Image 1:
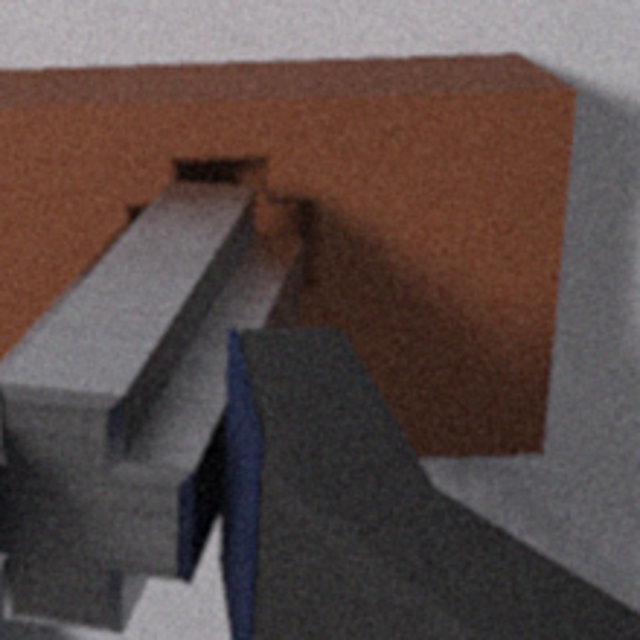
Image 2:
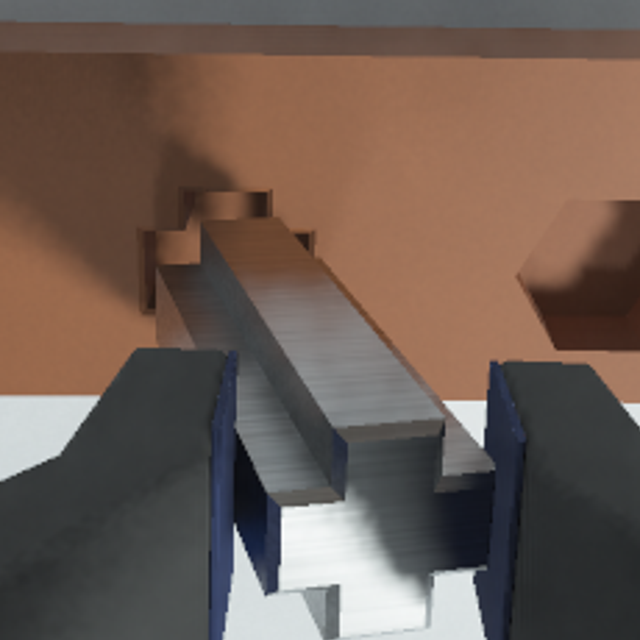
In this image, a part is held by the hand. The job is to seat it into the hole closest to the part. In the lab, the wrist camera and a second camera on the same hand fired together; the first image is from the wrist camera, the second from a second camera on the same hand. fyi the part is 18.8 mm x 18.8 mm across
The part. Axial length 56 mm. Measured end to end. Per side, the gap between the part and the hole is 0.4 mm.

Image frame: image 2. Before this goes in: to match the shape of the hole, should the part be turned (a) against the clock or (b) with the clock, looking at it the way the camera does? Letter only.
a
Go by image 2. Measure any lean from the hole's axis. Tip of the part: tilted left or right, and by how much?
Left by 15.5°
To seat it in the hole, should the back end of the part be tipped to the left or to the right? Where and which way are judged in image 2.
left
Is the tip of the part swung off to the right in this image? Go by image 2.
No.
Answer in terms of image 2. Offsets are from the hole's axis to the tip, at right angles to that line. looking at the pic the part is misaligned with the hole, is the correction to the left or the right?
to the left
